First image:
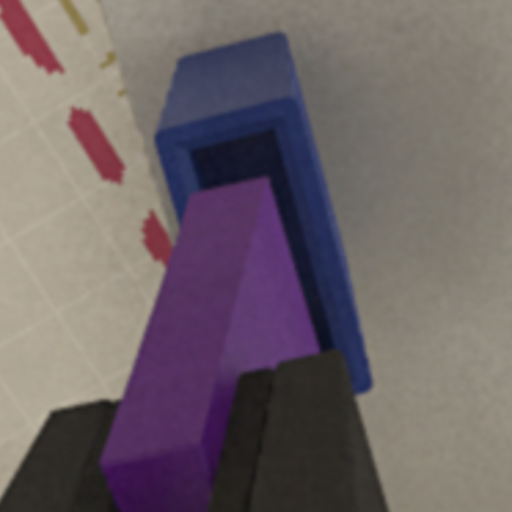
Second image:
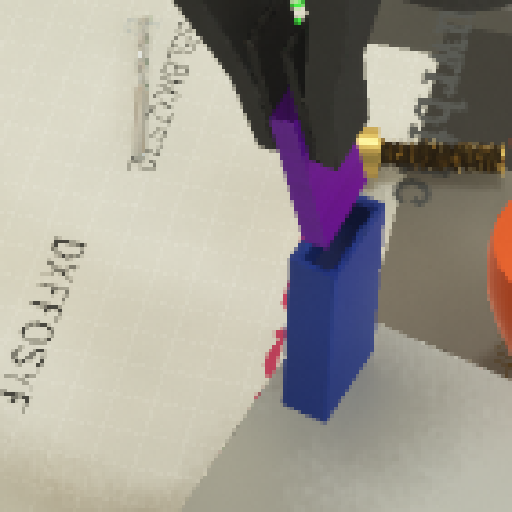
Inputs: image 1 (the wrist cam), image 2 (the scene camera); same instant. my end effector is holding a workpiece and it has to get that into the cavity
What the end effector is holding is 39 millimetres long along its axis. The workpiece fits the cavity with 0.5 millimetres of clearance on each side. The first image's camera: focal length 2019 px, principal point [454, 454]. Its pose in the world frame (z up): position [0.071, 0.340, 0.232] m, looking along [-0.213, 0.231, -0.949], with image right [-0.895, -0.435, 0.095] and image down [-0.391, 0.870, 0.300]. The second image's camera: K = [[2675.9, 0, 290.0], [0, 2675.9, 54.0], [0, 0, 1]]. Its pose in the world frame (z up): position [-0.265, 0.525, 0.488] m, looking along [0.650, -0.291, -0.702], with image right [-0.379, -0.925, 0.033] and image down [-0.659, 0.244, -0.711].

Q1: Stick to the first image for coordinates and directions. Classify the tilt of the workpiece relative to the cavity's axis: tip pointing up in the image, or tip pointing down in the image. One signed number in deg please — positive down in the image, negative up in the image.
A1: -11
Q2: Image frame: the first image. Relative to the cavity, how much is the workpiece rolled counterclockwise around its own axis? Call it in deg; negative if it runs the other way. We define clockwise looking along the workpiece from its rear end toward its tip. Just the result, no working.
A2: 0
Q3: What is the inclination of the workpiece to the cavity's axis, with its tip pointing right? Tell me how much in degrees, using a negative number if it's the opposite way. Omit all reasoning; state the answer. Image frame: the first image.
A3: 6
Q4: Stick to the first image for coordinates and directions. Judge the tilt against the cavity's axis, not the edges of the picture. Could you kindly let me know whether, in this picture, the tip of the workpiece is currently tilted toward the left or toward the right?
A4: The tip is tilted toward the right.
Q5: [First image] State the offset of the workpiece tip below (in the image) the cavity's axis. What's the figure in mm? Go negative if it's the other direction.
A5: 1.1
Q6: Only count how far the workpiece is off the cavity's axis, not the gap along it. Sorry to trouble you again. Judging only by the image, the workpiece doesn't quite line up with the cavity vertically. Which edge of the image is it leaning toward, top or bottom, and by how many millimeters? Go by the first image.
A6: Bottom, 1.1 mm
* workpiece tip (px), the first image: [265, 299]
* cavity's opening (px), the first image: [266, 264]
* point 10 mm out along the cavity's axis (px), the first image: [267, 295]
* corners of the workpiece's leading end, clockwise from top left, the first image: [191, 192], [267, 175], [334, 400], [262, 415]
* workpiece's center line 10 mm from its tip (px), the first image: [251, 360]
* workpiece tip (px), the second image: [335, 212]
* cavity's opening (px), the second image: [338, 231]
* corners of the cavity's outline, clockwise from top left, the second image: [344, 195], [373, 207], [331, 268], [302, 256]
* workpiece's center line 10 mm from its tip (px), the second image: [327, 181]
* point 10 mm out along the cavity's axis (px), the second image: [340, 198]
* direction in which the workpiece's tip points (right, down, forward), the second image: [0.17, 0.65, 0.74]
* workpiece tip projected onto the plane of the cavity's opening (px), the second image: [333, 234]
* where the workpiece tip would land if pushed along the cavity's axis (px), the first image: [264, 278]
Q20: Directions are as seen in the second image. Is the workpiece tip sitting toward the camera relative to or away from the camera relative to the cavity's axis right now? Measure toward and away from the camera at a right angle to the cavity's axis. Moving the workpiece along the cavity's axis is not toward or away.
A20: toward
